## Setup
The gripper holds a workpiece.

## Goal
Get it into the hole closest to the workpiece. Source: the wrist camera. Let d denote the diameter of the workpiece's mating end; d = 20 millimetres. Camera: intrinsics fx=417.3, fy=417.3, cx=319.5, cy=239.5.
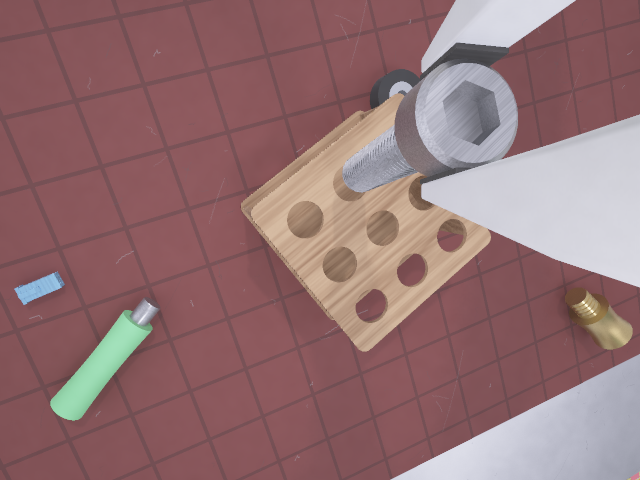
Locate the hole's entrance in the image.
(350, 182)

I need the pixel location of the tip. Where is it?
(359, 174)

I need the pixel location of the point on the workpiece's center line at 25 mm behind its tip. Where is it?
(375, 165)

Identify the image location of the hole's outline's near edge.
(333, 183)

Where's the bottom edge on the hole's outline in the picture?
(350, 201)

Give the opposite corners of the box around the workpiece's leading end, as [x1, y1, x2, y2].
[342, 156, 376, 191]

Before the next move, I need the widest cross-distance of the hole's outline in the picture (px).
37

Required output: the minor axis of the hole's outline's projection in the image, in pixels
35

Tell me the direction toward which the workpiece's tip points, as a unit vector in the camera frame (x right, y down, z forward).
[-0.19, 0.00, 0.98]

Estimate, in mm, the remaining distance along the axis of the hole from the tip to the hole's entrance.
25 mm

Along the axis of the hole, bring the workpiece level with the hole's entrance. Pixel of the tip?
(344, 174)

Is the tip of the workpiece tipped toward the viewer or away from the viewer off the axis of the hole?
Away

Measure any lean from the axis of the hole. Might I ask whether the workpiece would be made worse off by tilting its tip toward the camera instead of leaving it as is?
No

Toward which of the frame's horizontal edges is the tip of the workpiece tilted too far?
Toward the bottom edge

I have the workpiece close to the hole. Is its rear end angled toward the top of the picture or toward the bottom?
Top

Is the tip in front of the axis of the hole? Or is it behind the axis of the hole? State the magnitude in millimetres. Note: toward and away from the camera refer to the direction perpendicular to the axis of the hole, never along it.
4 mm in front

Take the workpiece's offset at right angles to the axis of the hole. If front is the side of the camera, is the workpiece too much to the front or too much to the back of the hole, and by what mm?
Too much to the front, 4 mm.
